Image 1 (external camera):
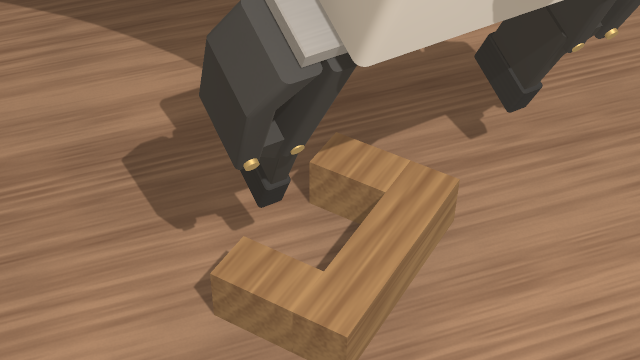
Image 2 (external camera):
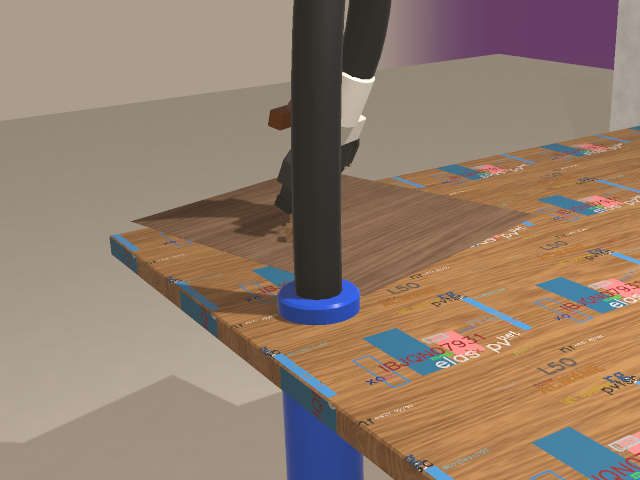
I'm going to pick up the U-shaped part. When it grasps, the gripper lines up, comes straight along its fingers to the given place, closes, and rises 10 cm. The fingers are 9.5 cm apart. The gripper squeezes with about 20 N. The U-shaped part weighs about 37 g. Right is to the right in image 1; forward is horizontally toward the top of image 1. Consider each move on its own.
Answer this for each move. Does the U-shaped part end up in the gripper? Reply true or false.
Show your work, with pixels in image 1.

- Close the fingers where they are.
Open fingertips: (266, 166) and (489, 84)
Their height above the table: 3.6 cm
Way in: clear.
Between the pads: nothing. They close 1.1 cm short of it.
Answer: false

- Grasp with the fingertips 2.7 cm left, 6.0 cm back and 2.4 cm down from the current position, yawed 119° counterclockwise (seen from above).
Open fingertips: (192, 237) and (434, 354)
Their height above the table: 1.3 cm
Way in: clear.
The fingers overlap it by 1.5 cm from their tips.
Width at the pads: 5.1 cm
Once gripped, the pads press on it head-on.
Weight: about 37 g
Center of mass: (352, 250)
The pads can hold that.
Answer: true
